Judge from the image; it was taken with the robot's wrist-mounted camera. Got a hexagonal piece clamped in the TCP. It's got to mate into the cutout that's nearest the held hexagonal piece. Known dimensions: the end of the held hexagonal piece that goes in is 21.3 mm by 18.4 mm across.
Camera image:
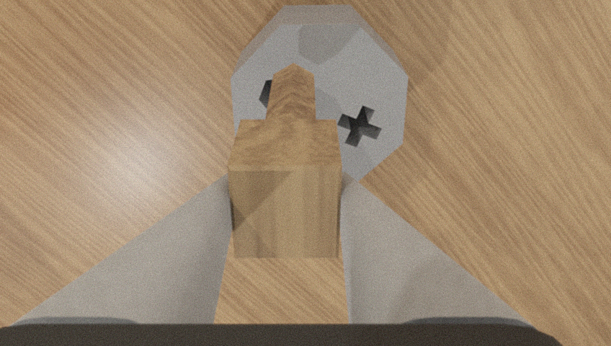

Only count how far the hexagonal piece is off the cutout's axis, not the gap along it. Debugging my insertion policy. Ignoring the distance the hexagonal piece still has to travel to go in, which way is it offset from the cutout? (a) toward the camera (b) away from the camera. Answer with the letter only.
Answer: a
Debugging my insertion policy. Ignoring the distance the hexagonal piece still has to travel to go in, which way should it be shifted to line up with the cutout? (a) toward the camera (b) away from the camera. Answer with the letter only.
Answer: b
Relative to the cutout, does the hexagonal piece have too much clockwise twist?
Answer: No.
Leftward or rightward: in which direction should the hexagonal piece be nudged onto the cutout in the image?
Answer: Leftward
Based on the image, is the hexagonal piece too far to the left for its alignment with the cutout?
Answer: No
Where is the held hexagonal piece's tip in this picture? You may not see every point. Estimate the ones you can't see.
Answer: (293,85)
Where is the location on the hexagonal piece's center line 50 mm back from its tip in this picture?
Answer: (291,128)
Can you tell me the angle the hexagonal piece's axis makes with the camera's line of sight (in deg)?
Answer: 18.6°
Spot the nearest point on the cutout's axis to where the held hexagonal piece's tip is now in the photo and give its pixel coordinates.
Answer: (277,111)
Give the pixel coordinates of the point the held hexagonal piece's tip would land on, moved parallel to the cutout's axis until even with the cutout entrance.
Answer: (294,71)
